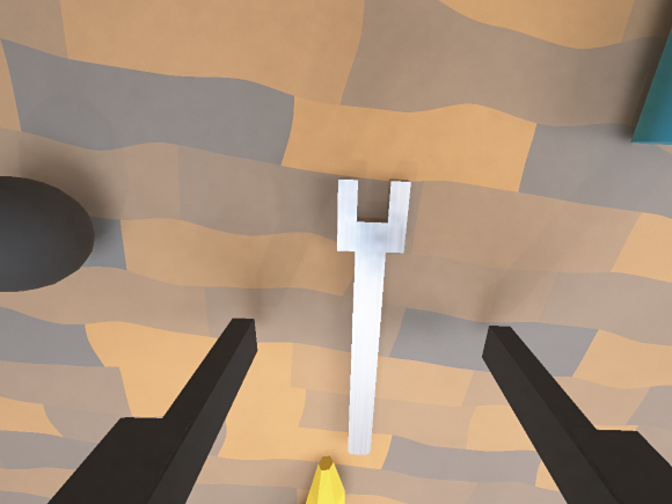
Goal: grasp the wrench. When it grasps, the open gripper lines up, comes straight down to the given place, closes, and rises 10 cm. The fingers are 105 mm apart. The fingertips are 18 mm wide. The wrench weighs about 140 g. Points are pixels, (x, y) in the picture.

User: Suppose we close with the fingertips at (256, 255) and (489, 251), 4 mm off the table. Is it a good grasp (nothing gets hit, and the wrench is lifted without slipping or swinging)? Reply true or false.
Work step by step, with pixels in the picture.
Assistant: Way in: clear.
The fingers overlap it by 4 mm from their tips.
Width at the pads: 29 mm
Once gripped, the pads press on it head-on.
Weight: about 140 g
Center of mass: (365, 326), 41 mm horizontally from the middle of where it's gripped
The pads can hold that.
Answer: true
